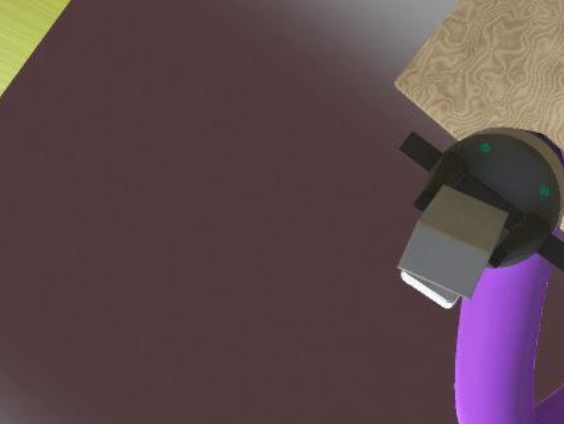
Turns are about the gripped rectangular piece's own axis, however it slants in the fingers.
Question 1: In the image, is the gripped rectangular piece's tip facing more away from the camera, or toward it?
Toward
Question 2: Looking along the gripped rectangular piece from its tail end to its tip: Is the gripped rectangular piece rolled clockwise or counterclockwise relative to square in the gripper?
Clockwise
